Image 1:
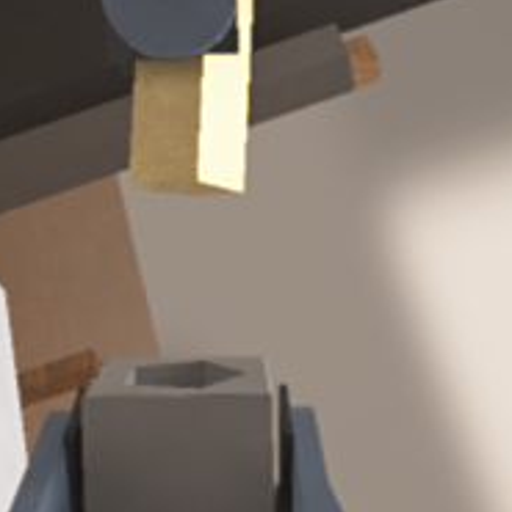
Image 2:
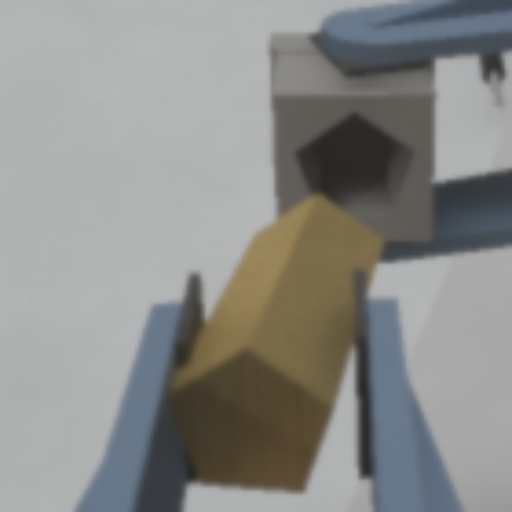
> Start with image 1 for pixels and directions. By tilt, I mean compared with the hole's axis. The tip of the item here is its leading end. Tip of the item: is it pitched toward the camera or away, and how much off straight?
Toward, 9°
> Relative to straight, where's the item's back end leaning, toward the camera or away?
It's leaning away from the camera.
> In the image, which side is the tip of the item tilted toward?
Left
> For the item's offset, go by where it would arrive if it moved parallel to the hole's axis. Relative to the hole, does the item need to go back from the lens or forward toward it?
Forward toward the lens, 5.4 mm.
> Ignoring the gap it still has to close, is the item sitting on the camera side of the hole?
No
